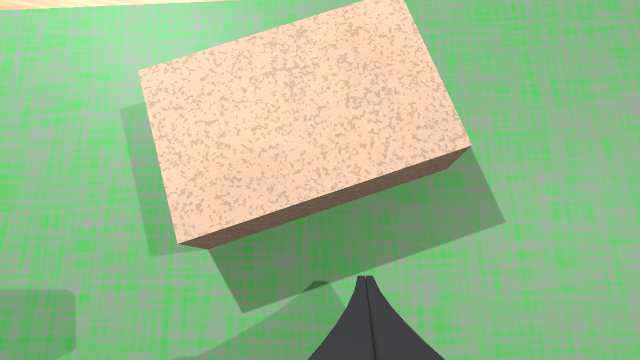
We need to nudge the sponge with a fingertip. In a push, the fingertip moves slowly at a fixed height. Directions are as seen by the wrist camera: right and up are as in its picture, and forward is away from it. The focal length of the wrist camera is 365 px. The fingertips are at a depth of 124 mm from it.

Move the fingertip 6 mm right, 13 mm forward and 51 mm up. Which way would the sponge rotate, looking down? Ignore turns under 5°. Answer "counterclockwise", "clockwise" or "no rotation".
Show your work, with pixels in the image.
The push goes from (364, 294) to (375, 147).
In the image, it goes mostly up.
The center of mass is at (300, 122).
The push's line passes right of the center of mass.
Pushing up, right of the center of mass, turns it counterclockwise.
Answer: counterclockwise
